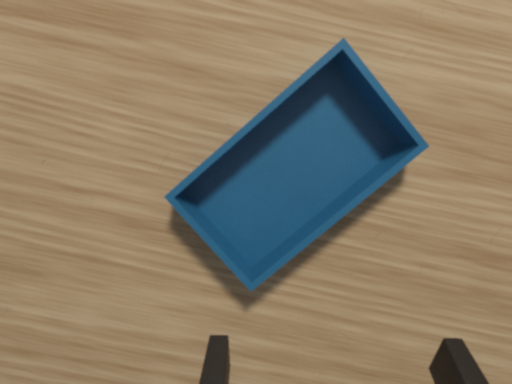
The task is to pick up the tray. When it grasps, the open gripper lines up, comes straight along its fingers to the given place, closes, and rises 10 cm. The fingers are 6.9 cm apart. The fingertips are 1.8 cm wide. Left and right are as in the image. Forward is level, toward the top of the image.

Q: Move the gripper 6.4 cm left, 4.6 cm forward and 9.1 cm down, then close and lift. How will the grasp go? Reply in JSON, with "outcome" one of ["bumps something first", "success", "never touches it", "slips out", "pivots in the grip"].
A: {"outcome": "success"}

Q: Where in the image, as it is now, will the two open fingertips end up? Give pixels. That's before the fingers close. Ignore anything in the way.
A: (128, 180) and (249, 181)

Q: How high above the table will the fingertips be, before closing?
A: 1.9 cm

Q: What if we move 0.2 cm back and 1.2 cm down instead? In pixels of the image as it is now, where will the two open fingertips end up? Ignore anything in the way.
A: (232, 335) and (418, 338)

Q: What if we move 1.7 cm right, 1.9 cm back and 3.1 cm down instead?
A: (274, 348) and (435, 351)
